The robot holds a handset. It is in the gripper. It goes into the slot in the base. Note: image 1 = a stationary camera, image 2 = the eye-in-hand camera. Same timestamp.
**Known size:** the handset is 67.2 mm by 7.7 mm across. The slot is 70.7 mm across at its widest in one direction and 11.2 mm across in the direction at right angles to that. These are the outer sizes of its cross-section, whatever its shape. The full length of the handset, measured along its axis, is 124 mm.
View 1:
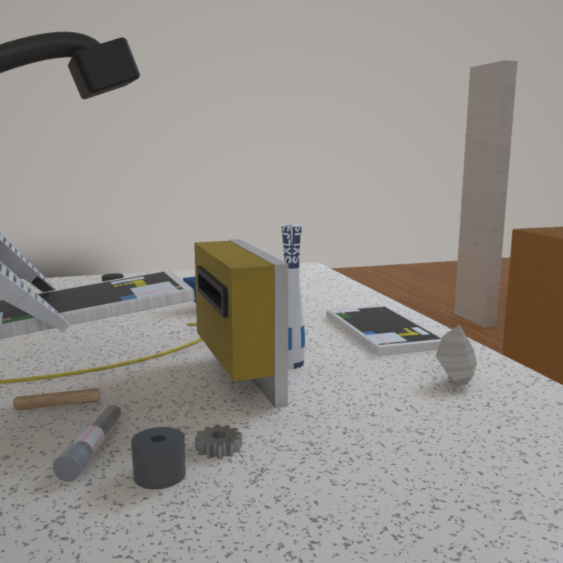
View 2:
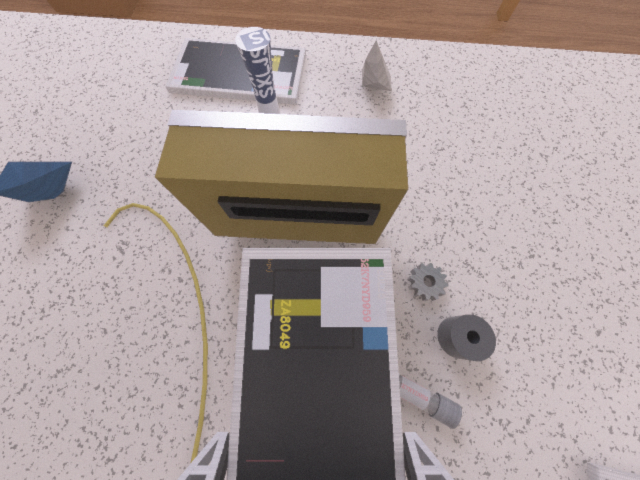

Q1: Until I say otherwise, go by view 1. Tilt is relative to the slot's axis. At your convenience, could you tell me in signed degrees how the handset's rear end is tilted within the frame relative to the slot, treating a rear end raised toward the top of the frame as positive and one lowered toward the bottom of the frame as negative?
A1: -6°
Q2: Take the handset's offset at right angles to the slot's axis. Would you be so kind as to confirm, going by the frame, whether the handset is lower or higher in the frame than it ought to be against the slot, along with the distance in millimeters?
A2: Higher, 5.5 mm
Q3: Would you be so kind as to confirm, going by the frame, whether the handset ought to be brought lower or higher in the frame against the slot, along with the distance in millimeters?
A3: Lower, 5.5 mm
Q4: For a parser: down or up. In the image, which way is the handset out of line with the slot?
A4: up
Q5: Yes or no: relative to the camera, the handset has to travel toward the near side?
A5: No
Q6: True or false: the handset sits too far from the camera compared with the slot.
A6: False
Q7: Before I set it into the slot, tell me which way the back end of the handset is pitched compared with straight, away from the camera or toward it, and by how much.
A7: Toward the camera by 2°
